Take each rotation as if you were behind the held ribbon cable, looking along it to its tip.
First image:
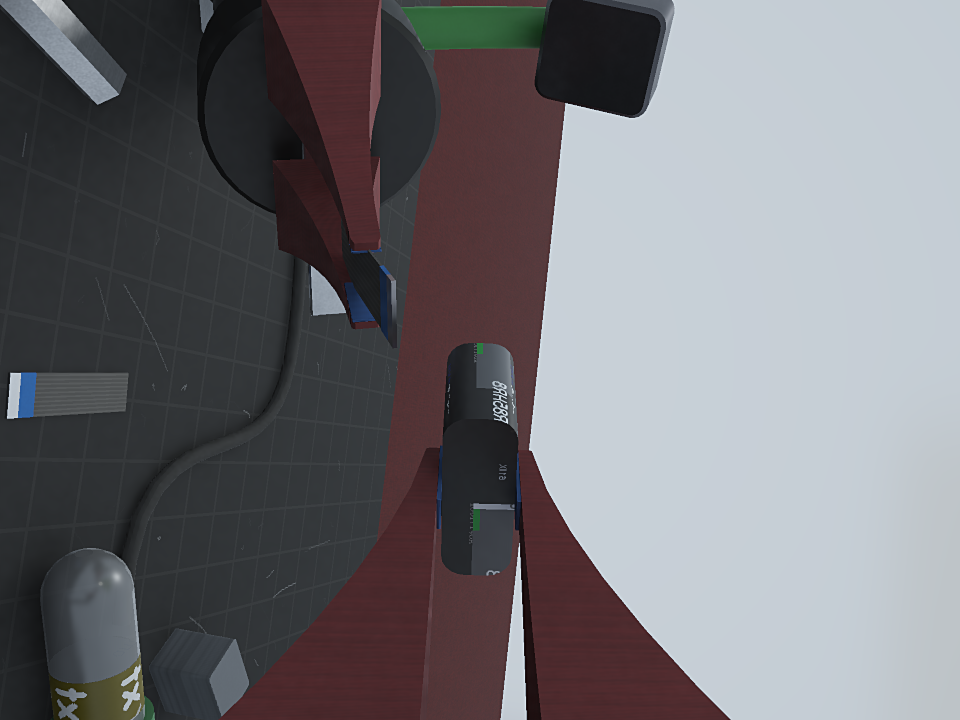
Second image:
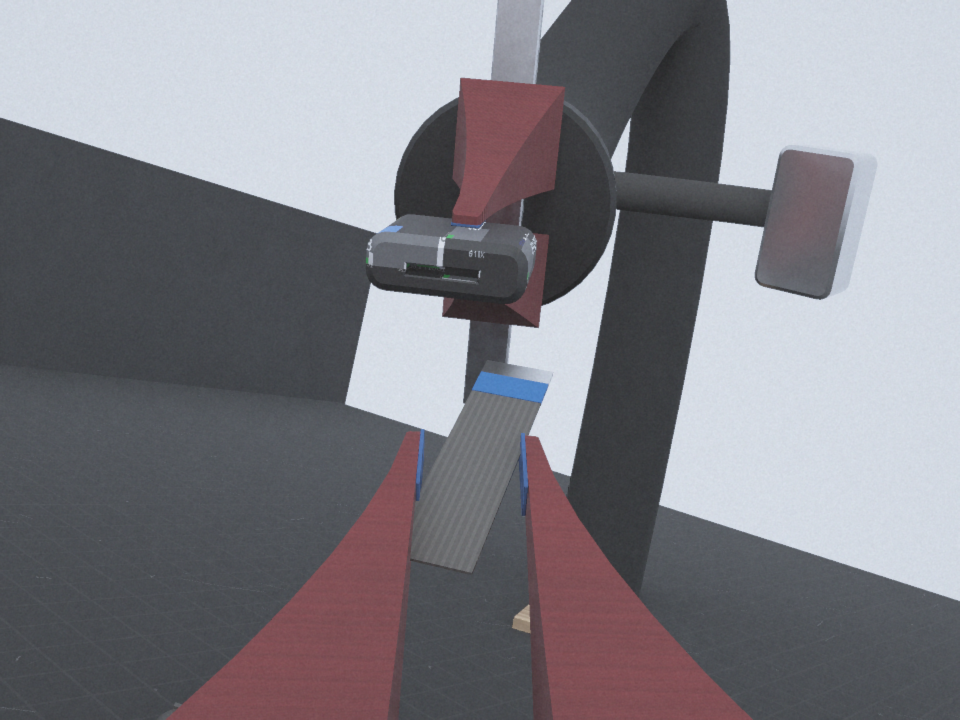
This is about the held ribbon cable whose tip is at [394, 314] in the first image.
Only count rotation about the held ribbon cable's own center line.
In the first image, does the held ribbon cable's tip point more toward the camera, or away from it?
toward

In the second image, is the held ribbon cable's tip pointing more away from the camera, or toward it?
away

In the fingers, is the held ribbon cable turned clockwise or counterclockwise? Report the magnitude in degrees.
counterclockwise, 2 degrees
